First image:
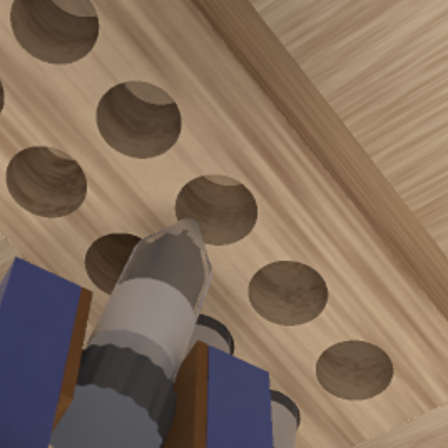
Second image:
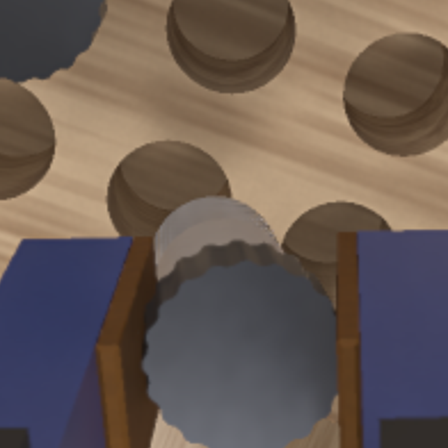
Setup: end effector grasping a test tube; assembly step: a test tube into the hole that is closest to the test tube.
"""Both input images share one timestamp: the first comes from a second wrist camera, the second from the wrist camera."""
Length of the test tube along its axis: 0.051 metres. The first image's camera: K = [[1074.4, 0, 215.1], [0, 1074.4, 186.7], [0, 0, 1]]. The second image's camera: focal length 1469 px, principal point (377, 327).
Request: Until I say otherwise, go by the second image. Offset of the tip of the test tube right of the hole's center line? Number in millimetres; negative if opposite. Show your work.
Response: Tip at (207, 235), hole at (169, 201)
Gap along the axis ≈ 11.1 mm
Pushed straight in, it lands at (208, 208)
Its miss has a component of 39.7 px right
Scale that way ≈ 8.17 px/mm
Offset = 39.7 / 8.17 = 4.9 mm
Answer: 4.9
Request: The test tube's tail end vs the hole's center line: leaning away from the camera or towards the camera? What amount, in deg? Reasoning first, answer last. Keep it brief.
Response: Tip at (207, 235)
50 mm back along its center line: (246, 358)
If it were straight, that would be at (200, 407)
The difference has a component of 50.3 px towards the camera
At about 10.83 px/mm, that's 50.3 / 10.83 = 4.6 mm
Its tail end leans asin(4.6 / 50) = 5° that way, so its tip points away from the camera
Answer: towards, 5°
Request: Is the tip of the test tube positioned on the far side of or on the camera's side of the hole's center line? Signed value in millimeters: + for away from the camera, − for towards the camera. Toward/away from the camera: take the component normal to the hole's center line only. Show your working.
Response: The second image: tip at (207, 235), hole at (169, 201)
The first image: tip at (189, 226), hole at (216, 210)
Let g be the gap along the axis, d the offset away from the second image's camera, and s the offset to the right in the second image
s ≈ 4.9 mm
In the second image it looks 3.3 mm out along the axis: 0.27 g + 0.96 d - 0.05 s = 3.3
In the first image it looks 3.6 mm out along the axis: 0.53 g - 0.75 d - 0.4 s = 3.6
Solving: g = 11.2 mm, d = 0.5 mm
Answer: 0.5
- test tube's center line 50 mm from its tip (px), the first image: (101, 430)
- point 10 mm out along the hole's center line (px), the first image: (210, 240)
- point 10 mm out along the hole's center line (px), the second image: (166, 224)
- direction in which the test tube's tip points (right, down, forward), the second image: [-0.17, -0.27, 0.95]
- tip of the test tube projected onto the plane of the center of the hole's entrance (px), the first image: (197, 193)
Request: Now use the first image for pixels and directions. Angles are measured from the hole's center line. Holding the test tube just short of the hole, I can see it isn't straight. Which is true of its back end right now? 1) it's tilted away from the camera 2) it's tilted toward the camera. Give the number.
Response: 1
